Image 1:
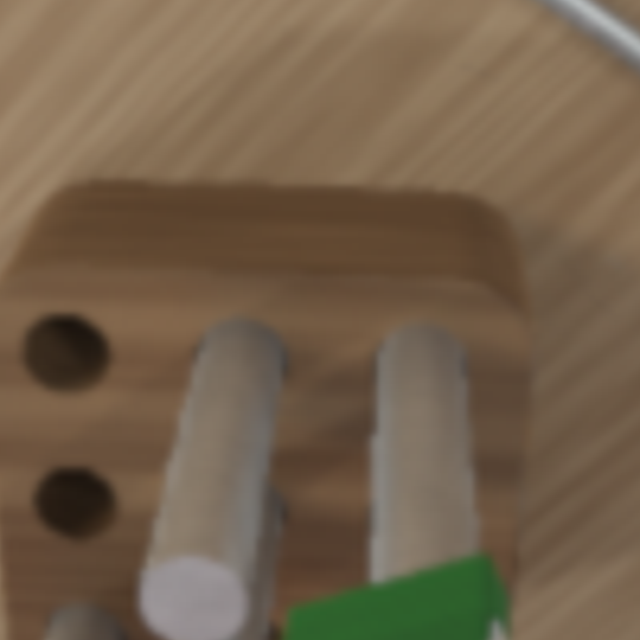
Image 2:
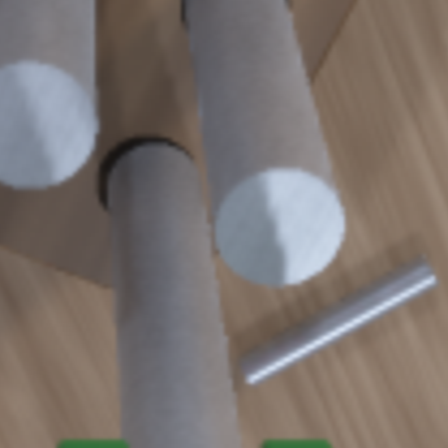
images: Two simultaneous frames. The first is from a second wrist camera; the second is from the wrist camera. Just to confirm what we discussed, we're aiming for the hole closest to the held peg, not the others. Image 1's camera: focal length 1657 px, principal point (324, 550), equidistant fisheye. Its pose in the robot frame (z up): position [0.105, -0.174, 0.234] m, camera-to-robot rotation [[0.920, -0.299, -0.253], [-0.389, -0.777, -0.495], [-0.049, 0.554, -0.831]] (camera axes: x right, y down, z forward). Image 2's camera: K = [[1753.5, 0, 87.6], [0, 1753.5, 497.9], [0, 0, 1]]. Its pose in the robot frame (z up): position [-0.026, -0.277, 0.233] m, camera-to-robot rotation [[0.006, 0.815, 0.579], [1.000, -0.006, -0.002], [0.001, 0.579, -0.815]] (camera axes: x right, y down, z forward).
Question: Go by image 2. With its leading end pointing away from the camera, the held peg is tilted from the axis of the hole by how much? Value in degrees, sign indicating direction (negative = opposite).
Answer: -1
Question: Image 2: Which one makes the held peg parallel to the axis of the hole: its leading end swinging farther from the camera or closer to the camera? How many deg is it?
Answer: Farther, 1 degree
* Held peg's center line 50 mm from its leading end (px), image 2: (177, 409)
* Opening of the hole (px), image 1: (420, 367)
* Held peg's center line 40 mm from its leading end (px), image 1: (424, 515)
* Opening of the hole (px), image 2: (147, 183)
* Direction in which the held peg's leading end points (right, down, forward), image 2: [-0.02, -0.59, 0.81]
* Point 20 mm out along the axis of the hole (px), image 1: (420, 440)
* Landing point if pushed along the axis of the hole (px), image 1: (421, 360)
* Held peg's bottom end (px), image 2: (154, 187)
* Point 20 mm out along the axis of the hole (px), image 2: (152, 258)
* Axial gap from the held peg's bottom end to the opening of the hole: 0.3 mm
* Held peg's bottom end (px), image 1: (421, 361)
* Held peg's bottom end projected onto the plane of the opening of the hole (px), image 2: (154, 186)
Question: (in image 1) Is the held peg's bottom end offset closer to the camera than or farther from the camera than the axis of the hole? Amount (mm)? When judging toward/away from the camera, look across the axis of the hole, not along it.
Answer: Closer, 1.0 mm
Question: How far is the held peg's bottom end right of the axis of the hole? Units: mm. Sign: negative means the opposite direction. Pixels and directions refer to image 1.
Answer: 0.1
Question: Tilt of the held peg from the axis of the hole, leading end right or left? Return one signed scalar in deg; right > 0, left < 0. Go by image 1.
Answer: 0
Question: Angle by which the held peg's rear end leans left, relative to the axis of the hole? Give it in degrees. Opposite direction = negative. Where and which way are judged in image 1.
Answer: 0
